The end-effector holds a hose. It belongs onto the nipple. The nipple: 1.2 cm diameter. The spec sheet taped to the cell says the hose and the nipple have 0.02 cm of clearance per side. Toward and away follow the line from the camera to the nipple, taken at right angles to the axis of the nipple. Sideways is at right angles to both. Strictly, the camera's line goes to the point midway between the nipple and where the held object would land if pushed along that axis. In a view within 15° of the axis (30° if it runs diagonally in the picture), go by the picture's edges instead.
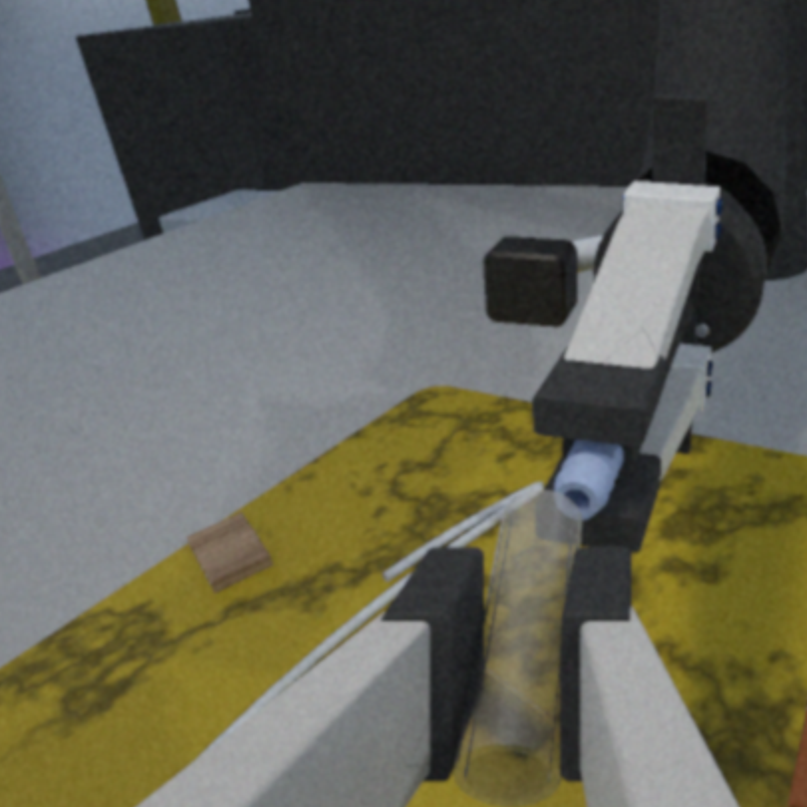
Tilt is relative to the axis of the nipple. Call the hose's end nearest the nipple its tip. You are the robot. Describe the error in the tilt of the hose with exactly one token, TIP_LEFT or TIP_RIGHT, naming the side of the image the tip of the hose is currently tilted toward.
TIP_LEFT
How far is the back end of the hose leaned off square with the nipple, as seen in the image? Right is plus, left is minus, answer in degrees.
14°
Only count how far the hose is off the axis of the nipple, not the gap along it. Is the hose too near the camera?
Yes
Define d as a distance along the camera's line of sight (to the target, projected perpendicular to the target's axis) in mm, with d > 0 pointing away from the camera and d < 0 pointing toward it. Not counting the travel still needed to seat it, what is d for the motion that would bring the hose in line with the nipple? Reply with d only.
2.1
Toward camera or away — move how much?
2.1 mm away from the camera.
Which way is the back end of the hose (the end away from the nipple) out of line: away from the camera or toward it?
Away from the camera
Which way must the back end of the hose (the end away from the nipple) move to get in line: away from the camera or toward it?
Toward it
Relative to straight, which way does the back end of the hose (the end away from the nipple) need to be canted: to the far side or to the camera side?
Camera side
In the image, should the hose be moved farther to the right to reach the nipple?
Yes
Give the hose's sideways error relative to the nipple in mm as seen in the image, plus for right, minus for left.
-4.7 mm
